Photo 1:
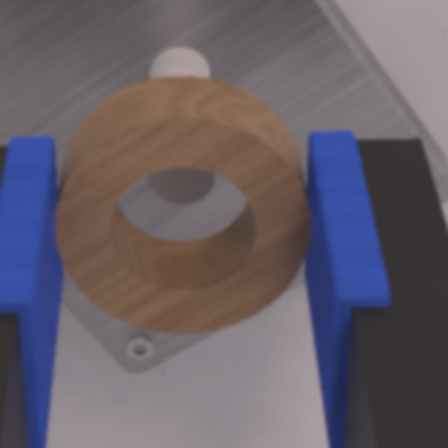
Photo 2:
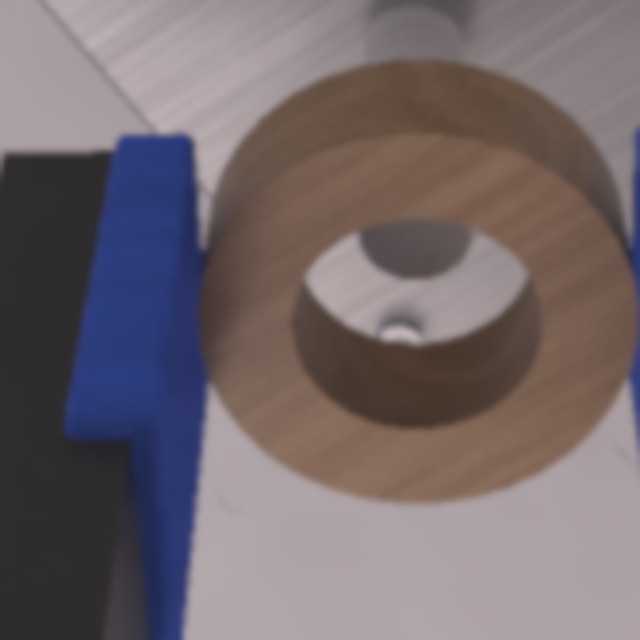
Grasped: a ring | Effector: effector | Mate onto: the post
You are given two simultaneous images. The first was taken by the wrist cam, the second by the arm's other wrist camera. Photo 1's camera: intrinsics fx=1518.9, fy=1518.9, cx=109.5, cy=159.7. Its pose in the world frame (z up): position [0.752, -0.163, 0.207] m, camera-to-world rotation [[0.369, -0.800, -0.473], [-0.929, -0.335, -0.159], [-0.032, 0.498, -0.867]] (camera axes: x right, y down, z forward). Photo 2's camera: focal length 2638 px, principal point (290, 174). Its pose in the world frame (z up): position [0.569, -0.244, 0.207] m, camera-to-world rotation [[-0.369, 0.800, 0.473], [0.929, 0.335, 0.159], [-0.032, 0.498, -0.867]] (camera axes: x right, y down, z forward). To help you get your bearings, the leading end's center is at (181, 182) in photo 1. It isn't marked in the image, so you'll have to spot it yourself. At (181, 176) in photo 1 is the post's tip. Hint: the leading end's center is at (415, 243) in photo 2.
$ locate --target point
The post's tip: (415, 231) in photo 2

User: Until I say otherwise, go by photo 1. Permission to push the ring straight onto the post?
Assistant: Yes. It's lined up and straight, so slide it straight on.
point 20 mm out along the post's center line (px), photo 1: (183, 263)
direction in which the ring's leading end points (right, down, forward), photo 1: [0.03, -0.50, 0.87]
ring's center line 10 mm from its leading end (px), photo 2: (417, 317)
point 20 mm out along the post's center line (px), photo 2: (418, 384)
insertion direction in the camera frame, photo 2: [0.03, -0.50, 0.87]
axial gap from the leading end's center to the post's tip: 1.7 mm
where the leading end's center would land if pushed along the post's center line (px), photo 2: (415, 231)
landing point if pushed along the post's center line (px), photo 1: (181, 176)
